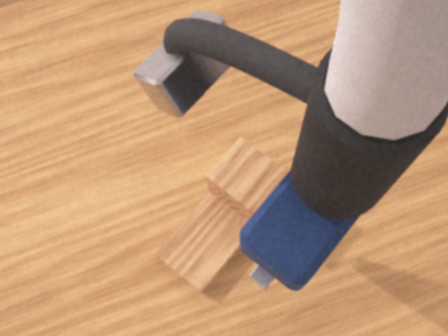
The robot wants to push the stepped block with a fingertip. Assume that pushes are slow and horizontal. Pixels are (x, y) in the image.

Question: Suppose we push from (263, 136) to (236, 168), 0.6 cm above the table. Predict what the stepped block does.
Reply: It slides, and turns counterclockwise by about 5° (seen from above).
